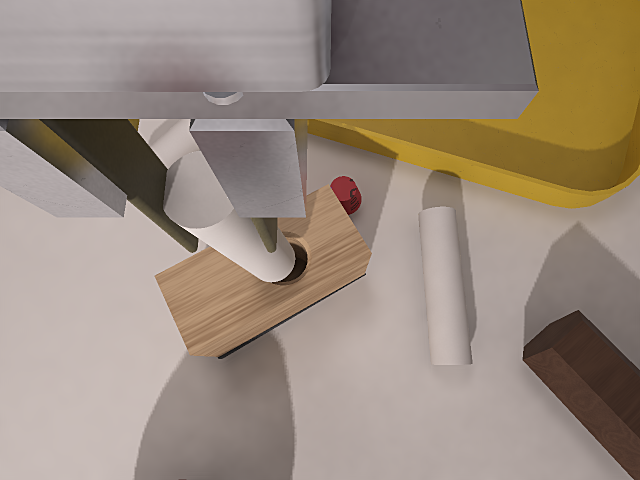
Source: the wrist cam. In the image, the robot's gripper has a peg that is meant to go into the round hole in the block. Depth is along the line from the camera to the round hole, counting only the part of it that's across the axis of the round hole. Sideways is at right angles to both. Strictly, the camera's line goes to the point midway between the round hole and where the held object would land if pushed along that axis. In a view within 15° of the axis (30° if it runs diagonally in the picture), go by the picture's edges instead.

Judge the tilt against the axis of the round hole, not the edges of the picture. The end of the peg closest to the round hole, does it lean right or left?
It leans right.
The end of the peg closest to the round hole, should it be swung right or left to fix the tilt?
It should be swung left.
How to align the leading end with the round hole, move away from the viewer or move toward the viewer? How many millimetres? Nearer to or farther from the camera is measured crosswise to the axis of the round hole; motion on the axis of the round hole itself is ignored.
0.8 mm away
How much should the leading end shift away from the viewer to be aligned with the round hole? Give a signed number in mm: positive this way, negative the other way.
0.8
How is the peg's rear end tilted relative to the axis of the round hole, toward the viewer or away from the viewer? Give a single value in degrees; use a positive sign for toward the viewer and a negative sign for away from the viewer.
0
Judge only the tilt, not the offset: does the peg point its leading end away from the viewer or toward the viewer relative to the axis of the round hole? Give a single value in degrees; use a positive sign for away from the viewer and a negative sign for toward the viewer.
0
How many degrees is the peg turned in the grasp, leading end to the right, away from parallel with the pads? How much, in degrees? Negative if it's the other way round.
5
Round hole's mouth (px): (284, 257)
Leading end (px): (272, 259)
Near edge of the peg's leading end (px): (282, 279)
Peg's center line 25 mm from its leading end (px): (257, 245)
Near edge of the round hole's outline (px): (294, 278)
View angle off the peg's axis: 18 deg
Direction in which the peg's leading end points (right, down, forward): [0.08, 0.25, 0.96]
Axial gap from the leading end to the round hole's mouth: 9.1 mm
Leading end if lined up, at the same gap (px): (281, 252)
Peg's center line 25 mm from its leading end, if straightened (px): (262, 242)
